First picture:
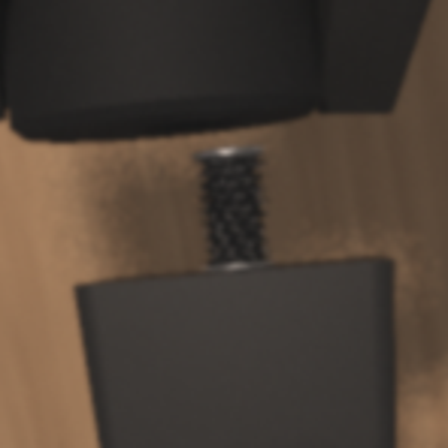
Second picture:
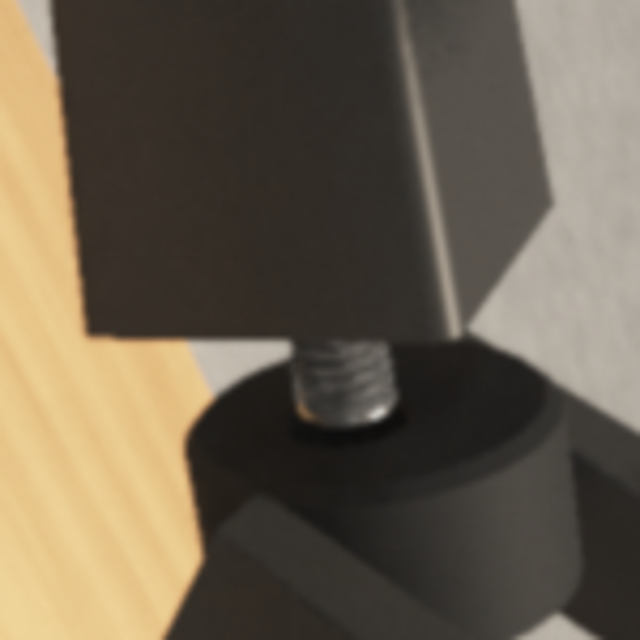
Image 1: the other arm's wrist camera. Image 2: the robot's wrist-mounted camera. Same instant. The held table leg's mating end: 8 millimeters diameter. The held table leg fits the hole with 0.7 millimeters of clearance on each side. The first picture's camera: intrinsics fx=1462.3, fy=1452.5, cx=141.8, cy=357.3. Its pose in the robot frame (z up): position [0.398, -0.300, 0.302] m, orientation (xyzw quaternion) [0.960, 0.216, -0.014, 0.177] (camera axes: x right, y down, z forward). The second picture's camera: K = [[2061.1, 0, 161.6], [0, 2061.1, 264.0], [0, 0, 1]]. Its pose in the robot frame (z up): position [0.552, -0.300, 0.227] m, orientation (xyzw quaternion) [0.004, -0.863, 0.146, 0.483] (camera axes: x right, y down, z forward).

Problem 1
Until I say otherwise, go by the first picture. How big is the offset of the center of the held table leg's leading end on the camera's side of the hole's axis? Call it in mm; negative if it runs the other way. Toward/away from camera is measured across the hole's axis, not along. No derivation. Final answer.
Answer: 1.7

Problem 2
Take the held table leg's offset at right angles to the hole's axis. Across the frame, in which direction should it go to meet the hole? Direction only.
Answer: left

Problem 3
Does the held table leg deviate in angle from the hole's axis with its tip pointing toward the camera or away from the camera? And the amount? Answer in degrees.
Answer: 0°
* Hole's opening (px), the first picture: (191, 125)
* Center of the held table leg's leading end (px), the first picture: (228, 150)
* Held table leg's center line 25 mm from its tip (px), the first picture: (248, 394)
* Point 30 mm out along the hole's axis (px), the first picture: (215, 414)
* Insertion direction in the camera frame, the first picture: [-0.09, -0.99, -0.07]
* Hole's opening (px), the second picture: (349, 419)
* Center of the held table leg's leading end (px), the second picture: (347, 406)
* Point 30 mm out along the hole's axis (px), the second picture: (296, 69)
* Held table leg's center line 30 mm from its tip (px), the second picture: (293, 45)
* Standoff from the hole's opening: 2.9 mm
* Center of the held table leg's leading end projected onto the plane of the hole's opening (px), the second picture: (352, 438)
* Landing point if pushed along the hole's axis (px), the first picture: (226, 121)

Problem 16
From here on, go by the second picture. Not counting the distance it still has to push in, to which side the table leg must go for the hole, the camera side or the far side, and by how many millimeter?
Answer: To the far side, 3.9 mm.

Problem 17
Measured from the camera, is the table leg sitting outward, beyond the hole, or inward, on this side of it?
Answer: Inward
